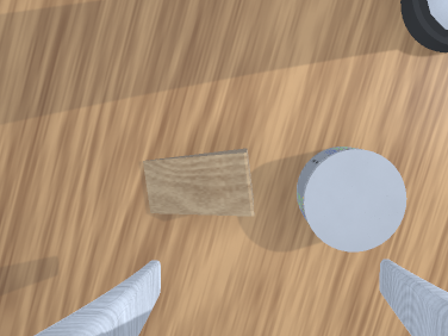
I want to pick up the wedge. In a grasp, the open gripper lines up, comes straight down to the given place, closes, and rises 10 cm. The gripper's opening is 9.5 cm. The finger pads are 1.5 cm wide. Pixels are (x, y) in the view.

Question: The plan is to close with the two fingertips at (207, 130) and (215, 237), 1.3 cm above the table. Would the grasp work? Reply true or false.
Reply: true
